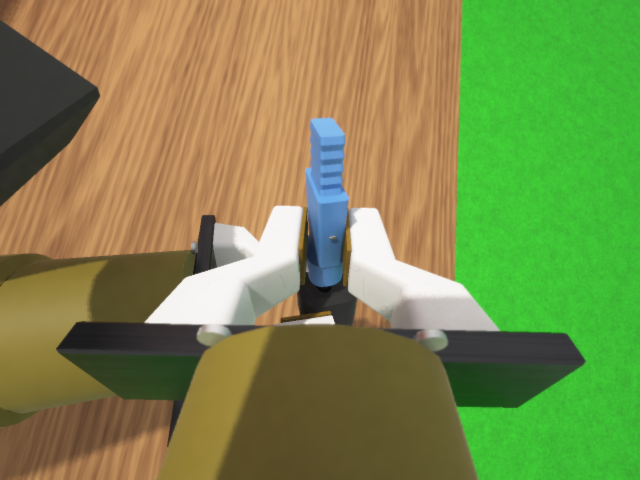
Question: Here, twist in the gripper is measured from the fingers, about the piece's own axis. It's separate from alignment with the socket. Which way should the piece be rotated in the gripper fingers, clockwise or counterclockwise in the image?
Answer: Clockwise

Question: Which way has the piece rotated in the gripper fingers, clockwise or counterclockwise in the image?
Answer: Counterclockwise
